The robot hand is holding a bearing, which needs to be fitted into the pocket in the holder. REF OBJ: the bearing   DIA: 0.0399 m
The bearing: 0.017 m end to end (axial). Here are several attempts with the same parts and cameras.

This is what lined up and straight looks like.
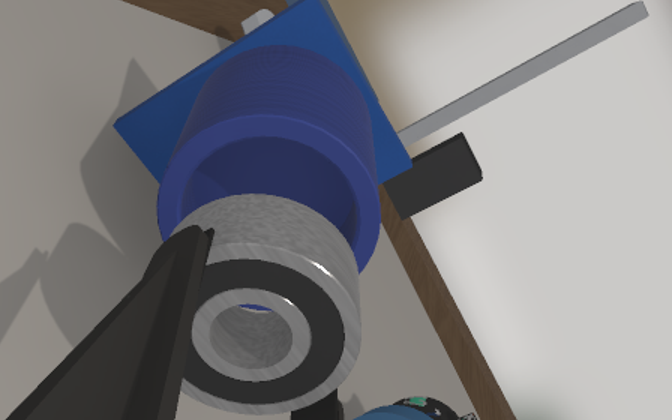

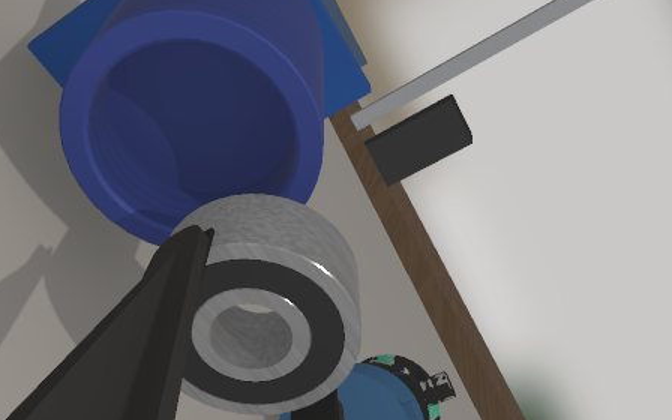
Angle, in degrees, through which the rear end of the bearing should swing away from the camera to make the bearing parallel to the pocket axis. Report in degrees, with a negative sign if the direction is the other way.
2
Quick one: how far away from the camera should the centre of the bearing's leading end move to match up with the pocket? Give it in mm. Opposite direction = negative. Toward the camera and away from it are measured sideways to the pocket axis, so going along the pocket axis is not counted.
-19.9
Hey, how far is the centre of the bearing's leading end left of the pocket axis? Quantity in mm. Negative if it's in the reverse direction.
-18.2
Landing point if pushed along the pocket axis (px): (263,248)
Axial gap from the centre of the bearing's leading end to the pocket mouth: 12.2 mm

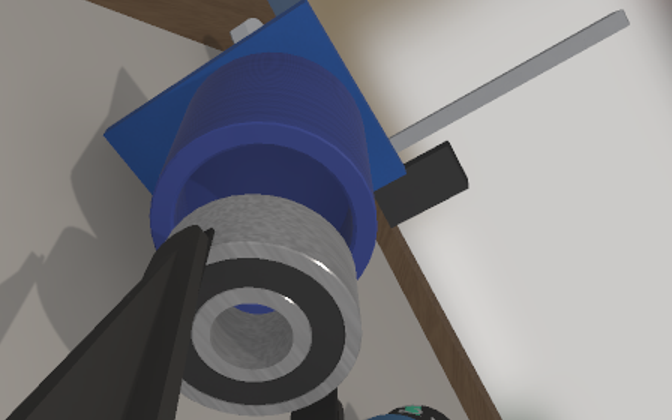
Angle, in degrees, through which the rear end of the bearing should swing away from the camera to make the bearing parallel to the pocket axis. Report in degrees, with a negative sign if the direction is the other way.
0
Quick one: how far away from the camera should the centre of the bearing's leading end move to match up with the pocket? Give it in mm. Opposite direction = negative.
0.0
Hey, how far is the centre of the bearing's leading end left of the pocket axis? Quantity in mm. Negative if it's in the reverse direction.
0.0
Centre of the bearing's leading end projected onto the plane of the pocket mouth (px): (263,231)
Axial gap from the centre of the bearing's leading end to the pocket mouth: 21.0 mm

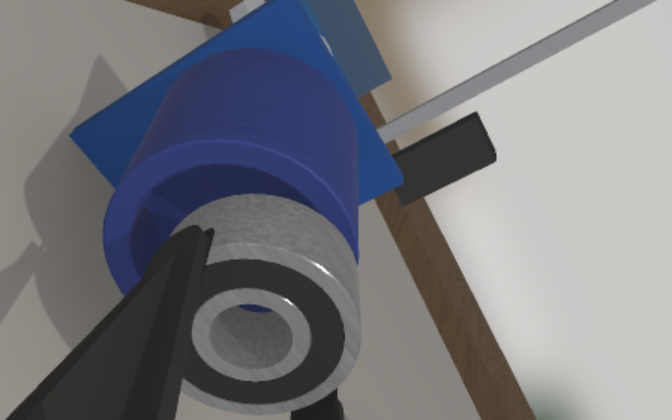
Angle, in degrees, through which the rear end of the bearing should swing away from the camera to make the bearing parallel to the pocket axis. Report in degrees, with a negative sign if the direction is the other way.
2
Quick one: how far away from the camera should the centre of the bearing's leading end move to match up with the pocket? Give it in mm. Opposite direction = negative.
-3.0
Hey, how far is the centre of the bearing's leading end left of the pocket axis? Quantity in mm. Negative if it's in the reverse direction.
-6.7
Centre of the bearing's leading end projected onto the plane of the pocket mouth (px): (260,277)
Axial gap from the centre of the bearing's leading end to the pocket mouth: 1.8 mm

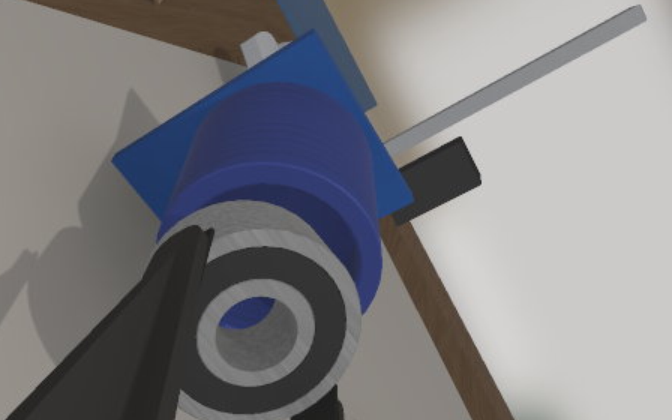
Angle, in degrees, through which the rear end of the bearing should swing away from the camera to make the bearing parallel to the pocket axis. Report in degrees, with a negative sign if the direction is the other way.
14
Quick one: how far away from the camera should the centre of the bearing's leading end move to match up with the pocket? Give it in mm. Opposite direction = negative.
3.8
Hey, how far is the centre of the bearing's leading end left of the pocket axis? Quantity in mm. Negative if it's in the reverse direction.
5.1
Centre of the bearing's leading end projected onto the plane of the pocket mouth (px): (247,249)
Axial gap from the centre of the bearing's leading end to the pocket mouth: 17.5 mm

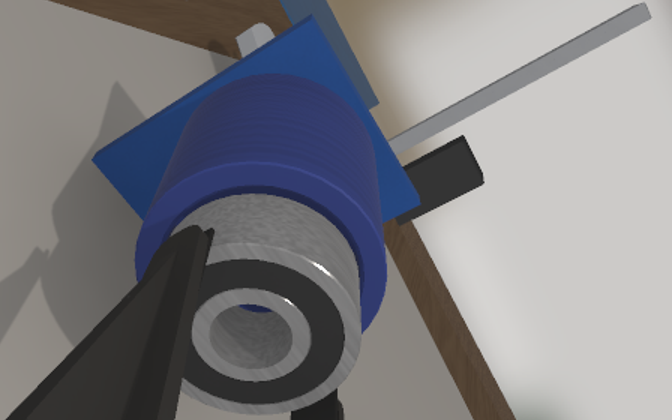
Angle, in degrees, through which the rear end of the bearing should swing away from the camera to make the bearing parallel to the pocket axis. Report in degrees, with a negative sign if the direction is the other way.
0
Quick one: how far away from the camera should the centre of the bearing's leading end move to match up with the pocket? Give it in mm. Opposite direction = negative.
0.1
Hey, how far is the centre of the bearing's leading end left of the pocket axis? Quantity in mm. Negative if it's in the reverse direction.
0.1
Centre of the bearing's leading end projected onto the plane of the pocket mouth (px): (260,278)
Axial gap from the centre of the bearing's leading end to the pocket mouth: 1.7 mm

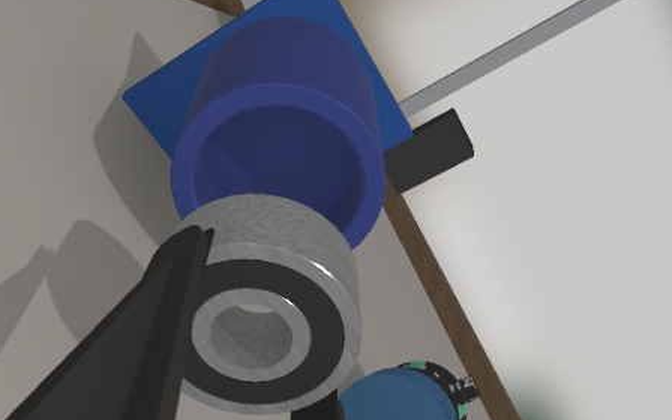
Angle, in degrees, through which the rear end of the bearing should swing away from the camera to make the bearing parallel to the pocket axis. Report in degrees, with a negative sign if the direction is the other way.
2
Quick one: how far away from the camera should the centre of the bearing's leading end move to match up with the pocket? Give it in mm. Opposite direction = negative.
-2.4
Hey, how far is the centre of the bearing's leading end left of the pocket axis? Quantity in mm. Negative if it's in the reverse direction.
1.8
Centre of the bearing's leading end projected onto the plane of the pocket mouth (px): (269,196)
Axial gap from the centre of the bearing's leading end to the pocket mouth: 34.7 mm

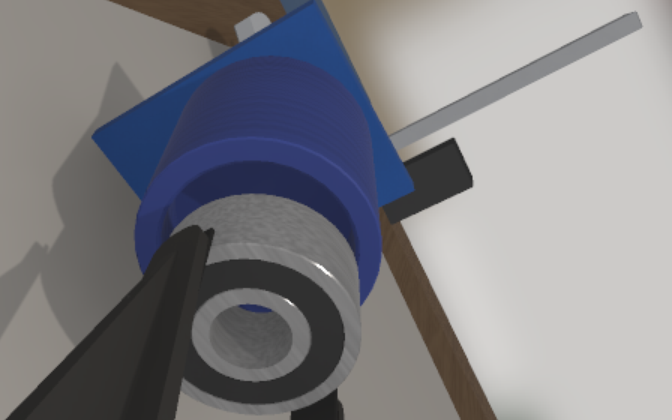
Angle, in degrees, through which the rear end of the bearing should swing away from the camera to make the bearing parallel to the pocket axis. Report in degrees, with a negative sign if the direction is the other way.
0
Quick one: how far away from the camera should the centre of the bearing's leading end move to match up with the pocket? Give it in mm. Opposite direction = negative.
-2.2
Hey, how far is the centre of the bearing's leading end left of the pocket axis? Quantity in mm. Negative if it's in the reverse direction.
-1.2
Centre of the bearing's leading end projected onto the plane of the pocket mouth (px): (262,263)
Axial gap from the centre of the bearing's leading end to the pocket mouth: 6.9 mm
